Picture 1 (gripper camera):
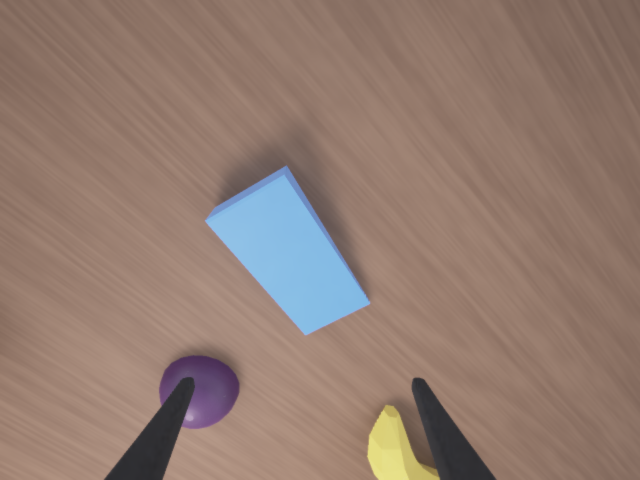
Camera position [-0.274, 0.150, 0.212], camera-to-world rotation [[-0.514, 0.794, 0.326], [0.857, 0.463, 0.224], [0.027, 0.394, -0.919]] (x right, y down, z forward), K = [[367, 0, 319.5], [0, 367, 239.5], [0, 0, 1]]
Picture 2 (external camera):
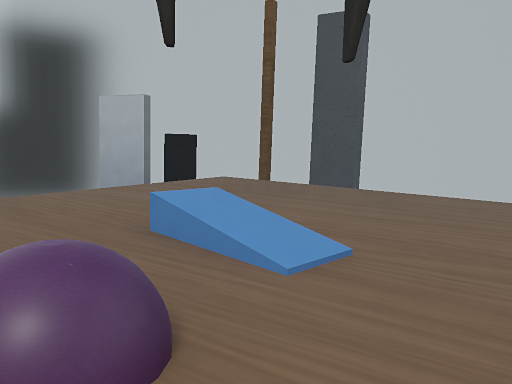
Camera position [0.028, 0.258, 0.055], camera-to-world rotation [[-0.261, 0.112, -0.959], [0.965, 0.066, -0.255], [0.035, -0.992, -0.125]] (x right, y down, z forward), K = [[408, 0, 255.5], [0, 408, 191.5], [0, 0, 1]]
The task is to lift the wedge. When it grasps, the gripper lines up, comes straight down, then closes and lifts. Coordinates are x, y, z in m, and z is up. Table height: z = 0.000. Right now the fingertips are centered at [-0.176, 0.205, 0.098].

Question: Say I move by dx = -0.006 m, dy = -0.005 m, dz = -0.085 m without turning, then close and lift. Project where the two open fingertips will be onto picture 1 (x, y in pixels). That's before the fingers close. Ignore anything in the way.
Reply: [230, 268] and [375, 269]

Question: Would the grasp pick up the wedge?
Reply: No.
